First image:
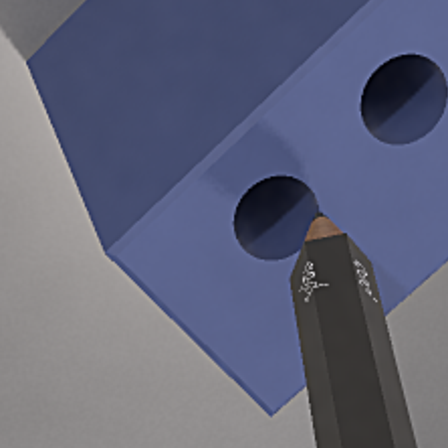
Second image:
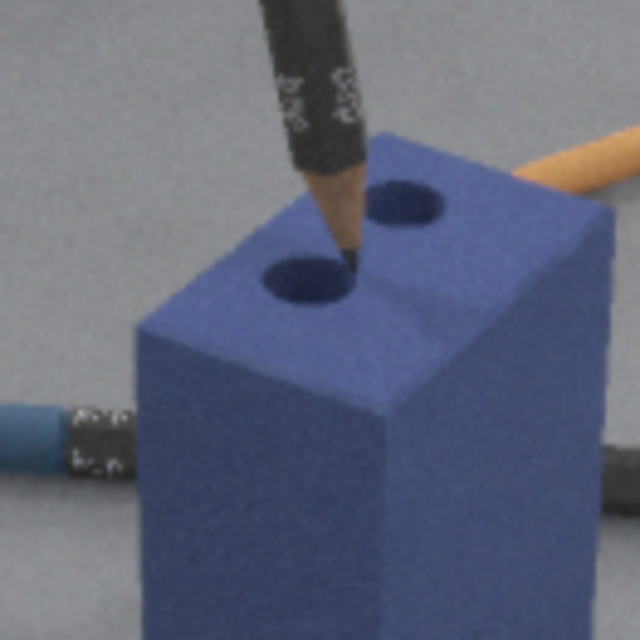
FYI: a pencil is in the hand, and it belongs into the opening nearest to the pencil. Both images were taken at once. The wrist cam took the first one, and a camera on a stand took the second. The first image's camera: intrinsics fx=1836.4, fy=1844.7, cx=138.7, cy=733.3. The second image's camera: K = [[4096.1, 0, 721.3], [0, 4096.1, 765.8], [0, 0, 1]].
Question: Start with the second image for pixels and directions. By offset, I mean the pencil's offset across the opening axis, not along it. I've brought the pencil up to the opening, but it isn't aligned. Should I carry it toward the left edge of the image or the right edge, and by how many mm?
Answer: The left edge, 5 mm

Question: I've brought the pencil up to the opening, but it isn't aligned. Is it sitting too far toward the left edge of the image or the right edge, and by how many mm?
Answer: The right edge, 5 mm

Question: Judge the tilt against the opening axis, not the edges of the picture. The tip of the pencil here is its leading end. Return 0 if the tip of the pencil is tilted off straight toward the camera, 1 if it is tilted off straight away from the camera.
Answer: 1

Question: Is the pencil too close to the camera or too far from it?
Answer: Too far

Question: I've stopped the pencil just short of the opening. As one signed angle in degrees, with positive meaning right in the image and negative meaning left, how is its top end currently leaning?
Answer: -10°
